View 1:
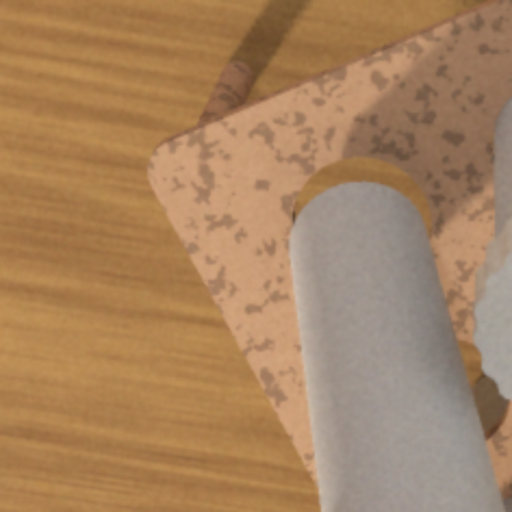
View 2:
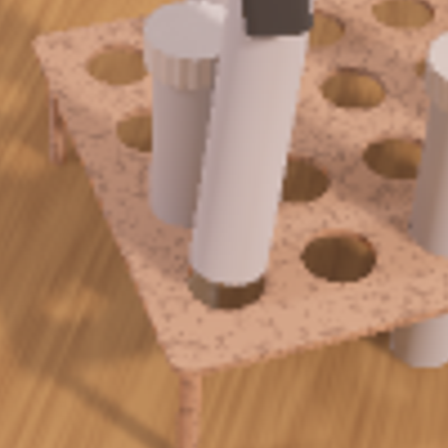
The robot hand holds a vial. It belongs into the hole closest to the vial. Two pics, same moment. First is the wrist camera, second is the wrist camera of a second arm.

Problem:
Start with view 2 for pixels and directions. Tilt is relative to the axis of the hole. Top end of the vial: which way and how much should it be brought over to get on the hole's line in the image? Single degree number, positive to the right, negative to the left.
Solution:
-5°

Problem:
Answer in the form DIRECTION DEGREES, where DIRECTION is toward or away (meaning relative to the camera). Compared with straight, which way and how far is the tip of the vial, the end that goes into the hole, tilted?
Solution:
toward 9

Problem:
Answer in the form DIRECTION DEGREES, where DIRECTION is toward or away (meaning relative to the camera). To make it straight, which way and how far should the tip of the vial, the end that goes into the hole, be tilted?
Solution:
away 9
